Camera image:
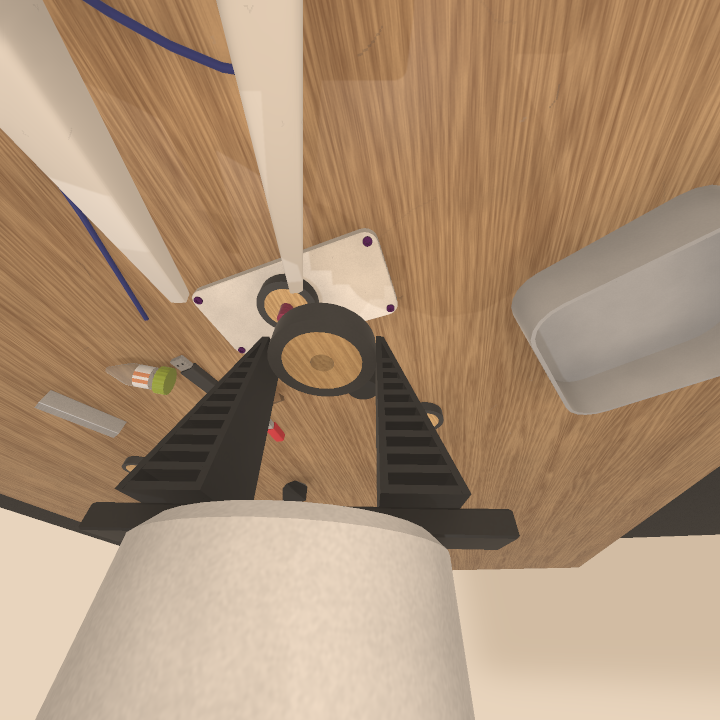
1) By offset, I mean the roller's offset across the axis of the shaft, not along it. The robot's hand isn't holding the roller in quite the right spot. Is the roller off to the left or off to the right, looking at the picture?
It's off to the right.
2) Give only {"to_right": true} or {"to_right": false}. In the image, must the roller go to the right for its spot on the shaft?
{"to_right": false}
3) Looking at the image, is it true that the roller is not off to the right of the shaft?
No
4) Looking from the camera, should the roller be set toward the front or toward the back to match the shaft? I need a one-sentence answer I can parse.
It should be set toward the back.
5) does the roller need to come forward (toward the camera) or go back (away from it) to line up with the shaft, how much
back, 44.0 mm
